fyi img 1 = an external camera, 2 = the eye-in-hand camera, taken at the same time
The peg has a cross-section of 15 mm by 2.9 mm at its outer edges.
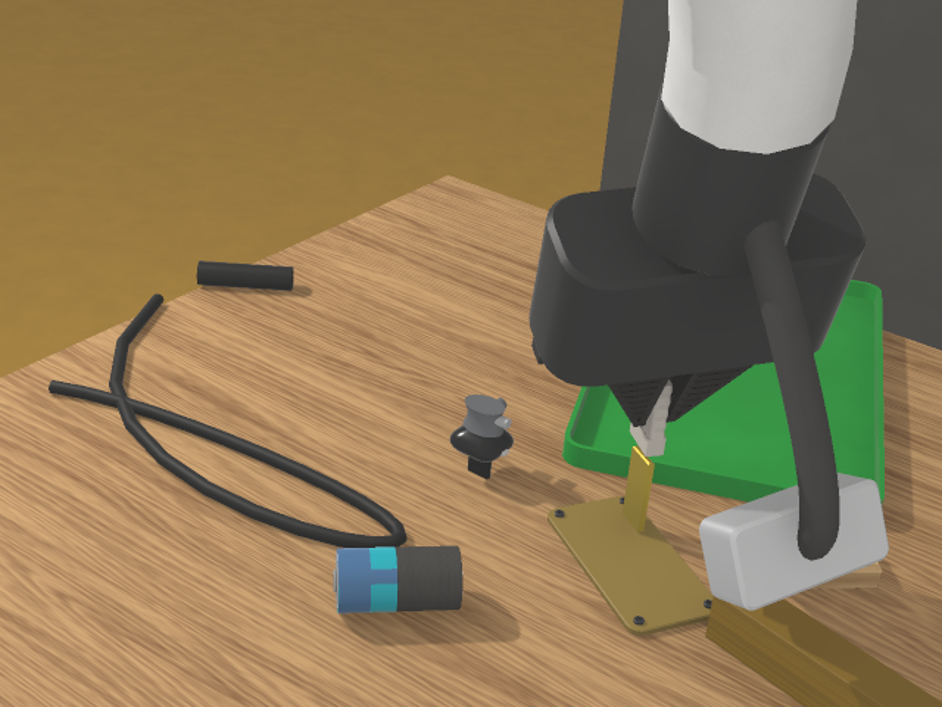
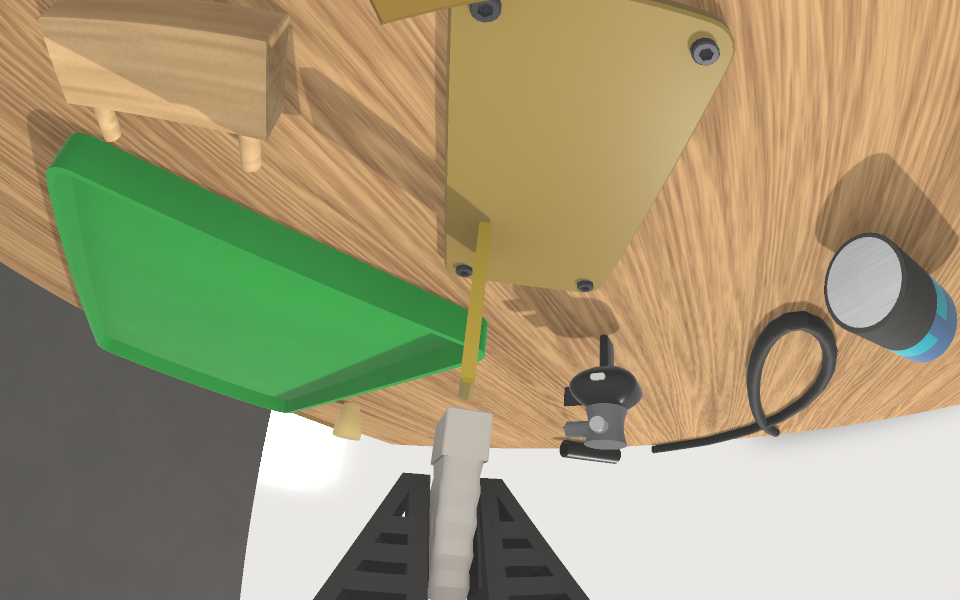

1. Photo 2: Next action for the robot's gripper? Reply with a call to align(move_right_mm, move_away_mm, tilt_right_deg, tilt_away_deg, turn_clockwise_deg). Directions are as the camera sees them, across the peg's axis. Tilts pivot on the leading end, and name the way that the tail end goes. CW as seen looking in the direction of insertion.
align(0.1, 0.4, 0, 0, -8)
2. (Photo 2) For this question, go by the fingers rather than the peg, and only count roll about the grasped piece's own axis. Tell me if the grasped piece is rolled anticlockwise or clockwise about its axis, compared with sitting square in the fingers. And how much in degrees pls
0°
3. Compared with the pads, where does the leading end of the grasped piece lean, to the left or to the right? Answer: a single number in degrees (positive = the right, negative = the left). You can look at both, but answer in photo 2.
4
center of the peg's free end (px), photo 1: (643, 454)
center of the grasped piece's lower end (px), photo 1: (646, 443)
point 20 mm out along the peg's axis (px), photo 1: (649, 415)
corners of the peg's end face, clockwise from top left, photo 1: (634, 446), (637, 445), (652, 462), (649, 462)
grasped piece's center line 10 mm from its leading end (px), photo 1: (649, 424)
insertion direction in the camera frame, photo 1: [-0.07, 0.86, 0.50]
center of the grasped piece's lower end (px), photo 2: (462, 419)
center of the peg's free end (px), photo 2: (465, 391)
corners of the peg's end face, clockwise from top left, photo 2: (463, 382), (470, 383), (467, 400), (461, 399)
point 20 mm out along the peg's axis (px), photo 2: (454, 488)
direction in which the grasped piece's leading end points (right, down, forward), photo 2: [0.11, -0.89, 0.44]
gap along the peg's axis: 6.0 mm
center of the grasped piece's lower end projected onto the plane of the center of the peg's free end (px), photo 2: (465, 391)
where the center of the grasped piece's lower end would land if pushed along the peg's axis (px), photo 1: (644, 454)
